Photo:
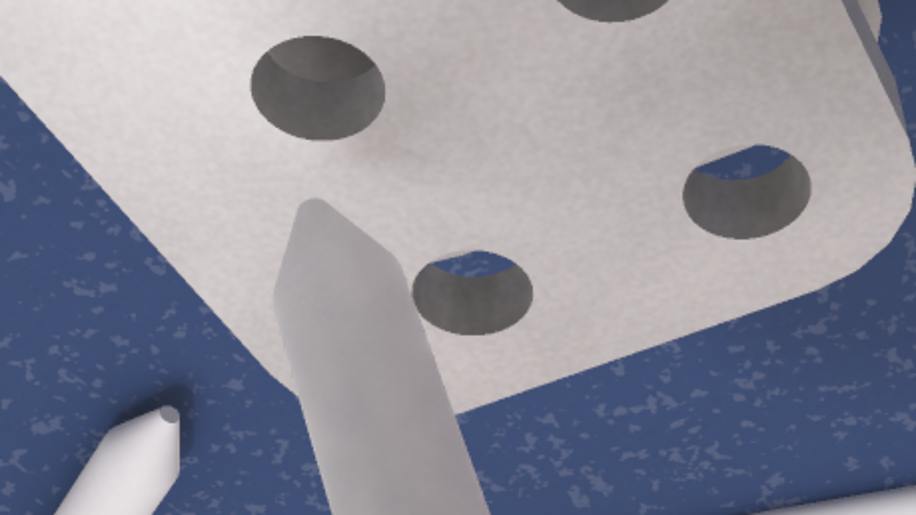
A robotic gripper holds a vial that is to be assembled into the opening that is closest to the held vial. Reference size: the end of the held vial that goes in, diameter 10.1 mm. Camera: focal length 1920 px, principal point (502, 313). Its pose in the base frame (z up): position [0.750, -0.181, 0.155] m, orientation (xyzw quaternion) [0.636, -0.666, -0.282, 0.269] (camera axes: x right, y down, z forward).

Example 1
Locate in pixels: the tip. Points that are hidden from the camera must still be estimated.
(312, 210)
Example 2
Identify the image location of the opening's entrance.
(318, 89)
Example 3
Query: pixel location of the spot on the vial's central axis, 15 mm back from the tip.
(356, 347)
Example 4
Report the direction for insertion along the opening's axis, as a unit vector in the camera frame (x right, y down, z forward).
[0.00, -0.72, 0.70]
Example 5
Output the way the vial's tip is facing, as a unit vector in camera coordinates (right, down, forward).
[-0.28, -0.70, 0.66]
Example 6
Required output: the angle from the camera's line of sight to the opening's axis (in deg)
40
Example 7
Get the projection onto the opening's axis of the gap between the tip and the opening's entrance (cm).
0.8
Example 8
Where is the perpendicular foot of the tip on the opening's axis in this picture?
(311, 154)
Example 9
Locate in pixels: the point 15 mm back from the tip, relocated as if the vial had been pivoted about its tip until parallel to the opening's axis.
(298, 351)
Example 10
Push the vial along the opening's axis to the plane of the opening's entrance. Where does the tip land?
(319, 145)
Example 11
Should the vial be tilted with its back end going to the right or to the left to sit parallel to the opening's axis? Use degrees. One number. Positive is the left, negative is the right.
16
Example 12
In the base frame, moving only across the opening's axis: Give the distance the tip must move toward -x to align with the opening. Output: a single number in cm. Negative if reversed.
-0.6
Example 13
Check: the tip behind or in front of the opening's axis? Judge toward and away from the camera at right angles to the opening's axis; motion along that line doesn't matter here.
behind
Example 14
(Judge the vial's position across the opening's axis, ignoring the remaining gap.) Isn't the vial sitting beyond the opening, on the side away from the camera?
Yes
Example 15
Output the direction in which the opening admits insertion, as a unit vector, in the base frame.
[0.00, 0.00, -1.00]
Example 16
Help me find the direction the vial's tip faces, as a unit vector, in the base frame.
[0.03, 0.28, -0.96]
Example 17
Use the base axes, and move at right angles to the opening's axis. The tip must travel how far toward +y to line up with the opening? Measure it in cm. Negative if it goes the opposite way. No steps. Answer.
-0.1
